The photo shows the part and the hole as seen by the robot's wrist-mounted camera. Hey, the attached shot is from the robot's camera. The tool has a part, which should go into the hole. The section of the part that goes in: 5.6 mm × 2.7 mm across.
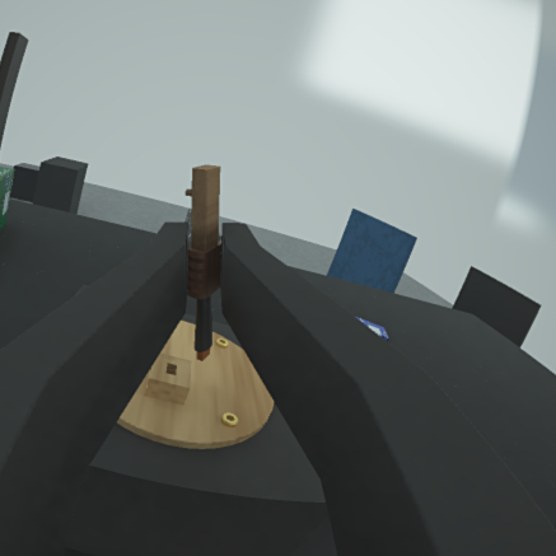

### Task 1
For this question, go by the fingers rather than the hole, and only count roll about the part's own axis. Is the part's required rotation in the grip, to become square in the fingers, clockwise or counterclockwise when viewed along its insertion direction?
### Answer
Counterclockwise
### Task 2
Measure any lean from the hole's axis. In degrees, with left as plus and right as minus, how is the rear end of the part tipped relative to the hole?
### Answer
+15°
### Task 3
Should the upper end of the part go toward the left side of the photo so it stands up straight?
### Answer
No
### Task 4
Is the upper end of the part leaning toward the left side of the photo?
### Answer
Yes
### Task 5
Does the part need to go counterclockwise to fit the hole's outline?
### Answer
Yes
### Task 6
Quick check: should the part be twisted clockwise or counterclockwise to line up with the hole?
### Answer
counterclockwise
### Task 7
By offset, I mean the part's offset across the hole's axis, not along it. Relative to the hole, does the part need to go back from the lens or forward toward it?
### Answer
Forward toward the lens, 11 mm.
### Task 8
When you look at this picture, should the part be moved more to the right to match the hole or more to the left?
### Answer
left
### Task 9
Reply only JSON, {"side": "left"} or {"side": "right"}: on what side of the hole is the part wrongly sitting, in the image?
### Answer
{"side": "right"}
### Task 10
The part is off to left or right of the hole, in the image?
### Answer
Right
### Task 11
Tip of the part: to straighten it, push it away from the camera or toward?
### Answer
Toward
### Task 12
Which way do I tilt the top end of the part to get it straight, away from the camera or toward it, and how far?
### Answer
Away from the camera, 8 degrees
